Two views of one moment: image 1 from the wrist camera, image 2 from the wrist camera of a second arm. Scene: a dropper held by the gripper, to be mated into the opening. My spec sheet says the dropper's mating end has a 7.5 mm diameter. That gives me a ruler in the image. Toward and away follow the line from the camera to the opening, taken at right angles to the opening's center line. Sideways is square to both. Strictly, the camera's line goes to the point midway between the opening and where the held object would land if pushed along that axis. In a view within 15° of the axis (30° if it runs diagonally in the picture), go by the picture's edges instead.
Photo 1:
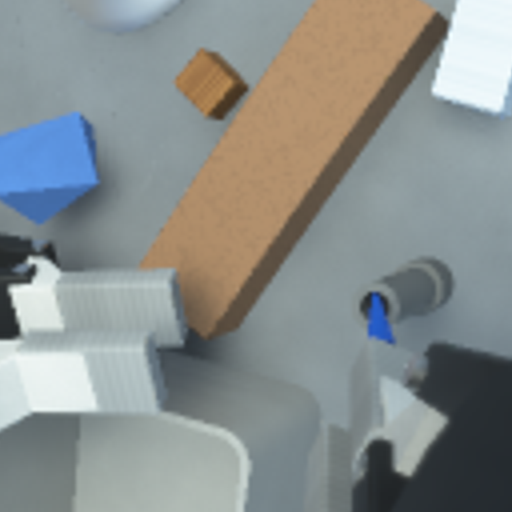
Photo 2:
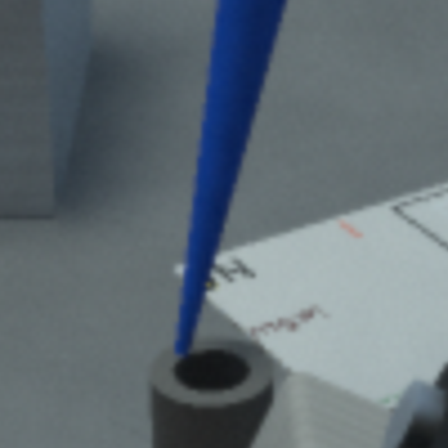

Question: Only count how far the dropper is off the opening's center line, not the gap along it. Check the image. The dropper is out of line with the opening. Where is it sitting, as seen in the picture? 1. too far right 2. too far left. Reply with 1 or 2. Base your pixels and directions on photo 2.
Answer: 2
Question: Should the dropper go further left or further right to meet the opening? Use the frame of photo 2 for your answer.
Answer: right
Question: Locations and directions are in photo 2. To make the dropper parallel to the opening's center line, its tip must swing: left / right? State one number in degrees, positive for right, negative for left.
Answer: 12.4
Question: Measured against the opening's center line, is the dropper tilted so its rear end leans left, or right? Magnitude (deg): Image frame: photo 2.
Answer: Right, 12.4 degrees
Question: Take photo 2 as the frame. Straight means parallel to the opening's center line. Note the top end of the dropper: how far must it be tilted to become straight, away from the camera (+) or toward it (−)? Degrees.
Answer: -17.6°
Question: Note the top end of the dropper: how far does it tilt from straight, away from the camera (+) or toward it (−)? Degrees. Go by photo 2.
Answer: 17.6°
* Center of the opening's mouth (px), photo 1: [375, 307]
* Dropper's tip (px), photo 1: [375, 295]
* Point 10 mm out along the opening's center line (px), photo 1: [363, 312]
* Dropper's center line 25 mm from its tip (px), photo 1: [379, 330]
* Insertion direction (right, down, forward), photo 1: [0.25, -0.06, 0.97]
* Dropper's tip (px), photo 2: [181, 354]
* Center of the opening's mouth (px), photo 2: [211, 370]
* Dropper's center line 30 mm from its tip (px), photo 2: [238, 69]
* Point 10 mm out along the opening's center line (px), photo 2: [209, 287]
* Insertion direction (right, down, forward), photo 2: [-0.01, 0.87, 0.49]
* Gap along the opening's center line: 1.6 mm
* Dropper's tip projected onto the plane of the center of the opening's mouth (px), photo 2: [181, 367]
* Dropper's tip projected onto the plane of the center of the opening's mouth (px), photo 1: [377, 295]
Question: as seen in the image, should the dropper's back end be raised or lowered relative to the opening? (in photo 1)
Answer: it should be raised.
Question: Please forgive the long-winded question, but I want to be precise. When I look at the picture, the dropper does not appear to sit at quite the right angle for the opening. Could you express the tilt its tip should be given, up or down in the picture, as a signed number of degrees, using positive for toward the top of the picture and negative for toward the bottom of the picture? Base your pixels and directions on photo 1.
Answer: -17.9°
